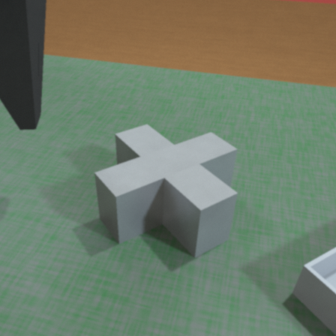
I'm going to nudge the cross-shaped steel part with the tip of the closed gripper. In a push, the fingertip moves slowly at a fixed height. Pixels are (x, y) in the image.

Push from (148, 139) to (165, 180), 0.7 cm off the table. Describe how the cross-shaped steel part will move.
It slides, and turns counterclockwise by about 5° (seen from above).
